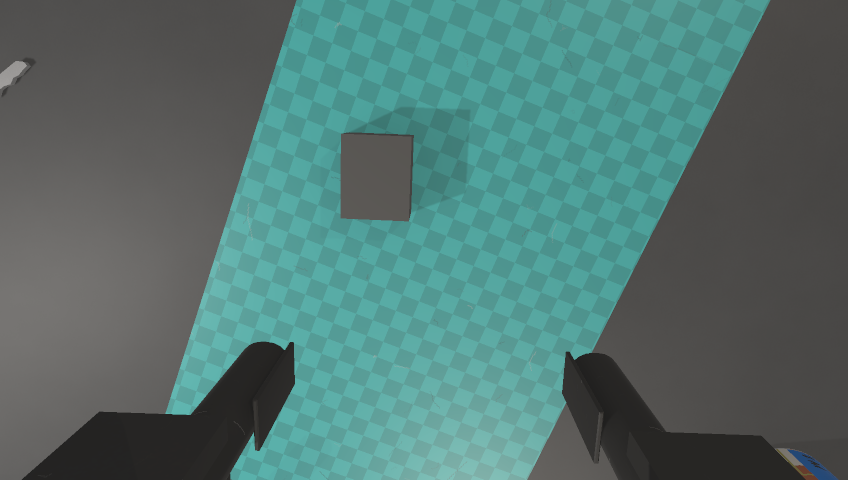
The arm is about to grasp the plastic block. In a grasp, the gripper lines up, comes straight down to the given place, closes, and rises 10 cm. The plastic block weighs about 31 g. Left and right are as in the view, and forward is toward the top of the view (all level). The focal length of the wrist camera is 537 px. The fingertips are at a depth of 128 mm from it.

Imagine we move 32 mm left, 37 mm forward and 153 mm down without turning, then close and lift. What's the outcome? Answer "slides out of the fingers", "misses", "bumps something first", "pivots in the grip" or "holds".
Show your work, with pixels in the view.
Open fingertips: (306, 159) and (433, 162)
Their height above the table: 13 mm
Way in: clear.
The fingers overlap it by 12 mm from their tips.
Width at the pads: 33 mm
Once gripped, the pads press on it head-on.
Weight: about 31 g
Center of mass: (378, 175), 7 mm horizontally from the middle of where it's gripped
The pads can hold that.
Answer: holds
